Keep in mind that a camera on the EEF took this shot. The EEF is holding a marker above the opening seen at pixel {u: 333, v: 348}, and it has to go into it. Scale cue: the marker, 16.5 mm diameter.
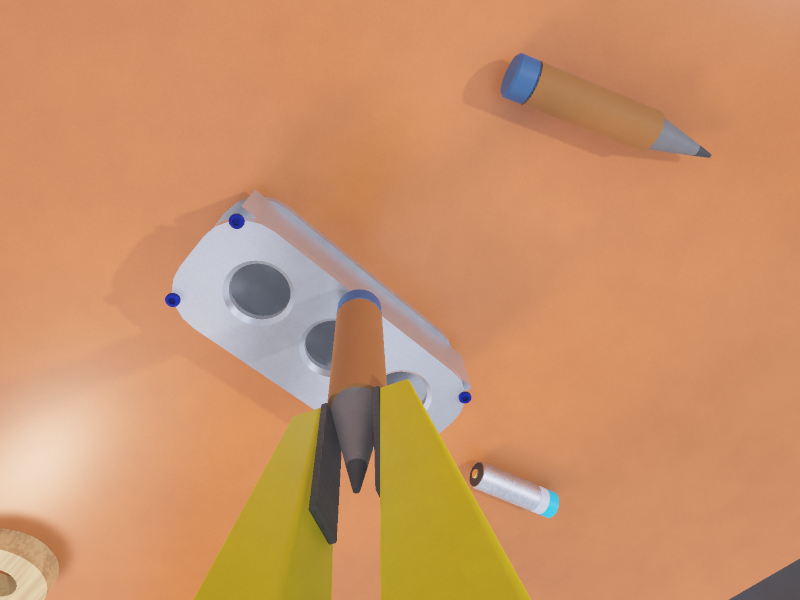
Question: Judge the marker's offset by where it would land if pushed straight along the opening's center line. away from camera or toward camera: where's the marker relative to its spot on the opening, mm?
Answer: toward camera, 22 mm

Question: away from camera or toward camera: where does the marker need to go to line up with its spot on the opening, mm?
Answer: away from camera, 22 mm

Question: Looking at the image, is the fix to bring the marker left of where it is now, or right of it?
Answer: The fix is to bring it left.

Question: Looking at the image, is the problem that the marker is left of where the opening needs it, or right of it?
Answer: It's right of it.

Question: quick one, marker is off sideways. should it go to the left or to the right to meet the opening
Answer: to the left
